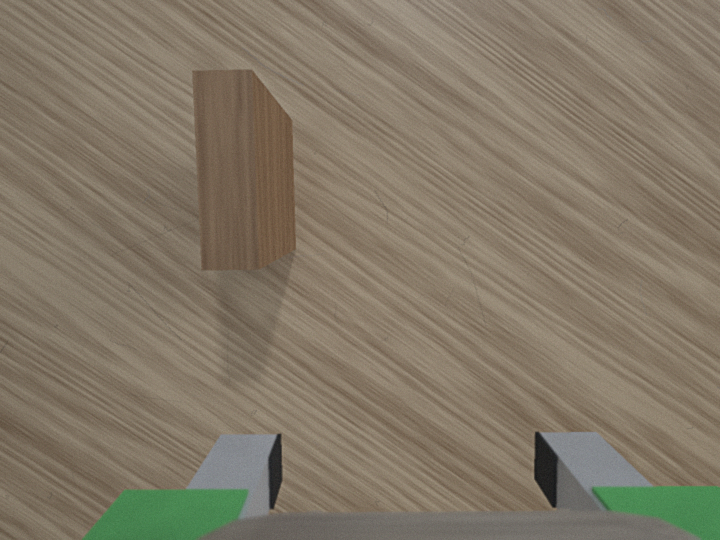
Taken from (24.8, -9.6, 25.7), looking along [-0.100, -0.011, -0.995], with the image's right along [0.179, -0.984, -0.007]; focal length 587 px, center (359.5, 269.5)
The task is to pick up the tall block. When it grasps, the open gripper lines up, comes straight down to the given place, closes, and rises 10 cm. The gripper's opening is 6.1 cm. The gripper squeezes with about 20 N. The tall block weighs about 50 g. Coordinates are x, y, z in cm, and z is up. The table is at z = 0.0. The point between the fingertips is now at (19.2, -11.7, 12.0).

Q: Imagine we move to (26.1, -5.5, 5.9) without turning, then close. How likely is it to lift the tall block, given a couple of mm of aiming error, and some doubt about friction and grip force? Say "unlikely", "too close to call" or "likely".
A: likely
